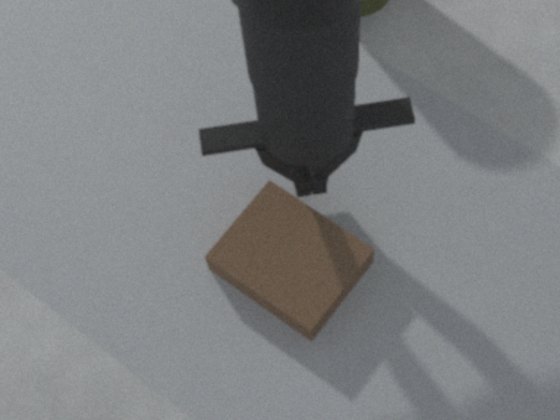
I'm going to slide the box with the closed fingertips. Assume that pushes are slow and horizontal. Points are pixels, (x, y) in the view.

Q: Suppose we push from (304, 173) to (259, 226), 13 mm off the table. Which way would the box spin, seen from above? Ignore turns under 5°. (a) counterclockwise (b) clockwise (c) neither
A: a
